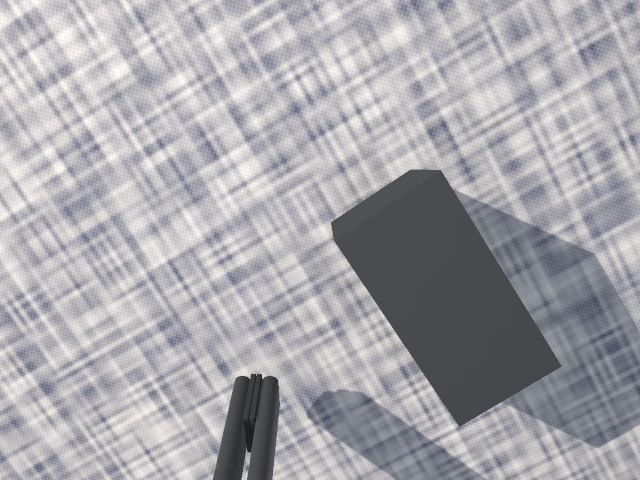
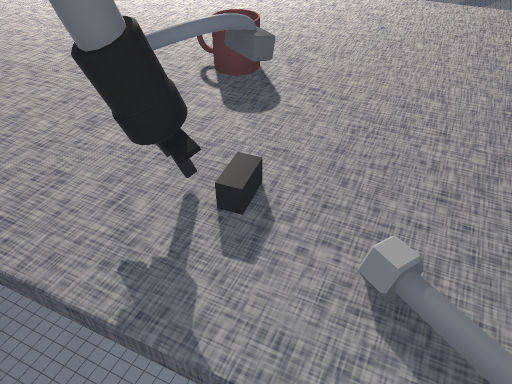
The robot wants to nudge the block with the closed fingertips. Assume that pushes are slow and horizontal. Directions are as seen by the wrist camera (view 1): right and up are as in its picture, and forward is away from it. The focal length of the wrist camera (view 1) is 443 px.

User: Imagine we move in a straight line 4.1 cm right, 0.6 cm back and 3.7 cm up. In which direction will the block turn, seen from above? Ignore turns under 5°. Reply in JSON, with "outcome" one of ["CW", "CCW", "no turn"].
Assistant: {"outcome": "CW"}

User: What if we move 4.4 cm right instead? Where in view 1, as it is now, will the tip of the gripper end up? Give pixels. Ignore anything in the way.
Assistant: (400, 390)

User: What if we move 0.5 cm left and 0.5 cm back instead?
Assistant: (237, 397)
